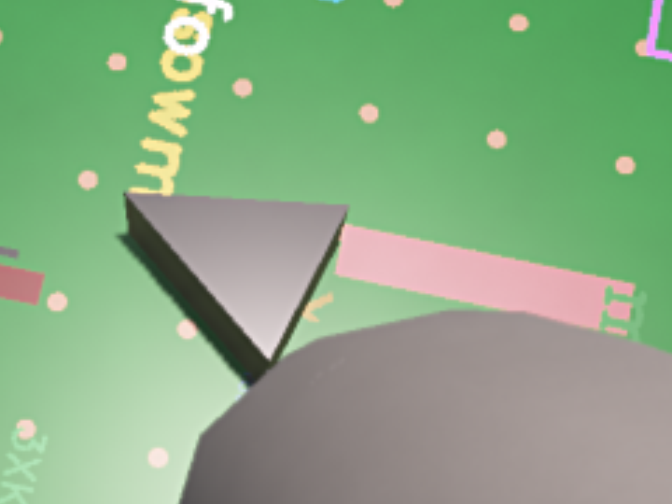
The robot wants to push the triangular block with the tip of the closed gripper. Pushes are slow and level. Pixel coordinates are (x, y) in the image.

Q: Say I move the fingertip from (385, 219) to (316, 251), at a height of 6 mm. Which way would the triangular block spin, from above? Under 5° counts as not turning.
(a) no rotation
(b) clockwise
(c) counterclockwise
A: a
